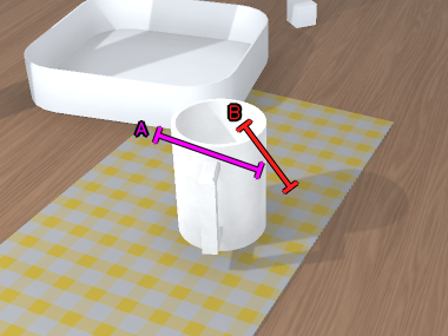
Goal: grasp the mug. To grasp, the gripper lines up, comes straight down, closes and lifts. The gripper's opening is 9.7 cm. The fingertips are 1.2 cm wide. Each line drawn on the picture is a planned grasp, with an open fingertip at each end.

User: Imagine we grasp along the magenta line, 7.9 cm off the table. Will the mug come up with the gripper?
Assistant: Yes
